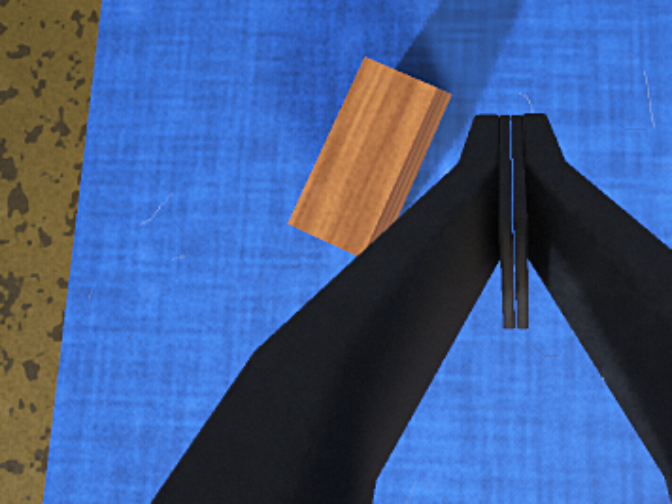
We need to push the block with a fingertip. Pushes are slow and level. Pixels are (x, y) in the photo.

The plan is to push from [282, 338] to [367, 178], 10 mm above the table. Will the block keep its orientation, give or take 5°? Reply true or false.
true
